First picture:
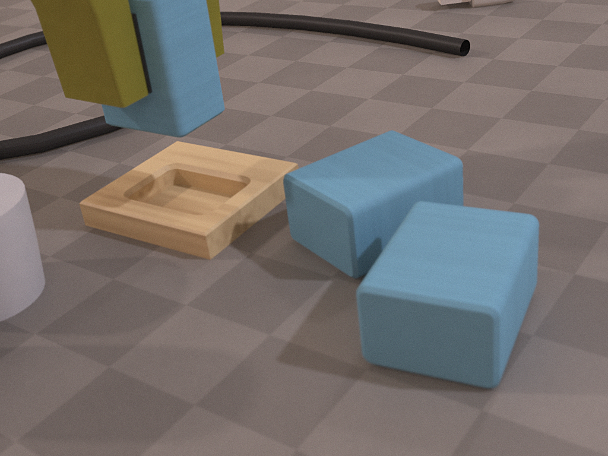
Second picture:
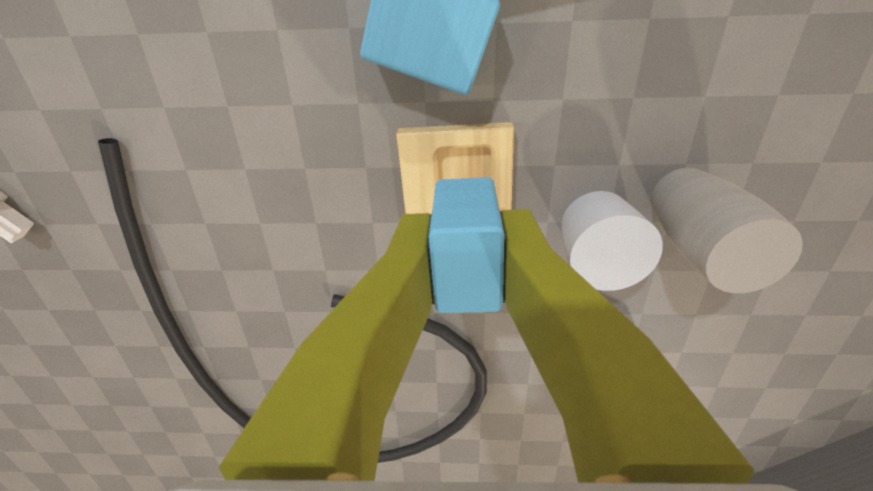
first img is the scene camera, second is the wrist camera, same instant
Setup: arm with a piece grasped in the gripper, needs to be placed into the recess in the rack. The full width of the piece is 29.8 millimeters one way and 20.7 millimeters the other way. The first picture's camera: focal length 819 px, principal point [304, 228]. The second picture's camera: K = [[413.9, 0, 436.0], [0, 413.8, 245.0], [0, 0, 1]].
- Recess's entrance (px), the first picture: [186, 187]
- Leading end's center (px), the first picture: [165, 118]
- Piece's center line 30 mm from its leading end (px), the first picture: [143, 14]
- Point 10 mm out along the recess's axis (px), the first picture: [180, 157]
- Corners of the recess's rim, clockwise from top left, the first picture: [123, 195], [171, 163], [250, 179], [204, 214]
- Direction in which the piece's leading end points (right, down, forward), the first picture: [0.11, 0.86, 0.50]
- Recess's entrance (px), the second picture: [464, 185]
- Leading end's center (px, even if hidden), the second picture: [465, 215]
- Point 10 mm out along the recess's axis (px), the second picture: [465, 195]
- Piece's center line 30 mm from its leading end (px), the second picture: [467, 259]
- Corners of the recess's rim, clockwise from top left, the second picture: [435, 150], [491, 147], [491, 218], [440, 220]
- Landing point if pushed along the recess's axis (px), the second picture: [464, 191]
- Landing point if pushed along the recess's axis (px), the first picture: [180, 185]
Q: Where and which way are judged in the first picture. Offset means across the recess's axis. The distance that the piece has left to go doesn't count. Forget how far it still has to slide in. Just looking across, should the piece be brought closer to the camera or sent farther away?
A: closer
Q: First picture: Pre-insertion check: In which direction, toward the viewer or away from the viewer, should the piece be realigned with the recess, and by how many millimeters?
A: Toward the viewer, 2.0 mm
